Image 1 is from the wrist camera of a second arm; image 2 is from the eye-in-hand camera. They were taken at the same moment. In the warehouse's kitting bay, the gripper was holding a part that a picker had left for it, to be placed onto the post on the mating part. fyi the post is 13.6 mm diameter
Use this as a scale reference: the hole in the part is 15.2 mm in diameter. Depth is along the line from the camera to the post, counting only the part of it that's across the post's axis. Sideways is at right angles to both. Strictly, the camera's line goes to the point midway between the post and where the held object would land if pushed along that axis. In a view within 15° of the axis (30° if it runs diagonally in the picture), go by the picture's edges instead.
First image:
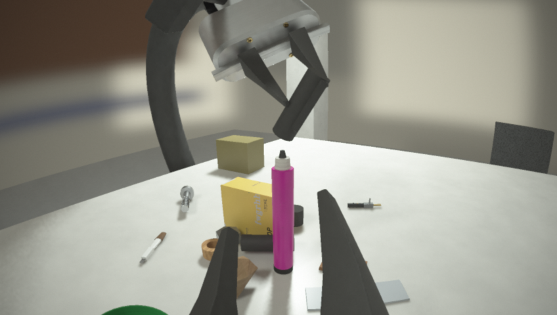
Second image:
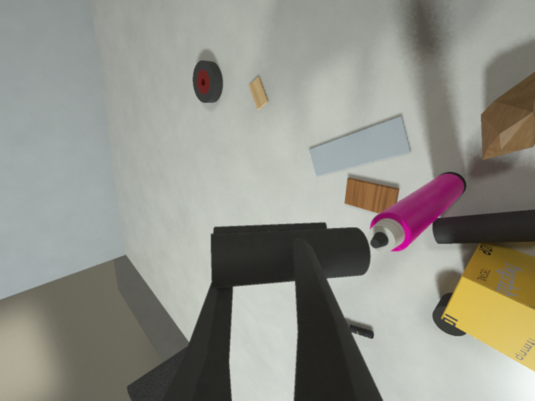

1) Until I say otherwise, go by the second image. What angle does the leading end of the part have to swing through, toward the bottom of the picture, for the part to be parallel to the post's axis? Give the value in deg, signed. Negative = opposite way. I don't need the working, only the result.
-28

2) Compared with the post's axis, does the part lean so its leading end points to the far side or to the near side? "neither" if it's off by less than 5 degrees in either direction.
near side

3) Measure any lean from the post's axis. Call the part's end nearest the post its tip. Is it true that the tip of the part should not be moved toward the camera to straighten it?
Yes

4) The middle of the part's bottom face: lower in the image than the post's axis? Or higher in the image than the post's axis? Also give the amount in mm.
higher, 2 mm

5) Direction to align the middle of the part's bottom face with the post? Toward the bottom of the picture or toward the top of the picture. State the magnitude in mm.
down, 2 mm
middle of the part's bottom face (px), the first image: (282, 134)
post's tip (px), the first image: (282, 150)
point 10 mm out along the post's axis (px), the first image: (282, 138)
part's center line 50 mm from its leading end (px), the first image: (315, 81)
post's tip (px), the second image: (374, 243)
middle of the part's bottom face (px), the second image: (357, 250)
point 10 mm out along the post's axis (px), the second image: (363, 252)
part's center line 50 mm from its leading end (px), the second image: (229, 259)
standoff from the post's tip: 14 mm
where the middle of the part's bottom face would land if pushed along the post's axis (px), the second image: (372, 239)
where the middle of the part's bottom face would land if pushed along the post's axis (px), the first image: (282, 150)

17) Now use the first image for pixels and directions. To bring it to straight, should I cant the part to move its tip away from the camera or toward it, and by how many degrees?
Tip toward the camera, 17°

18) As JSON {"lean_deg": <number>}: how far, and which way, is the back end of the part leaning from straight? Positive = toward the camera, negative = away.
{"lean_deg": 17}
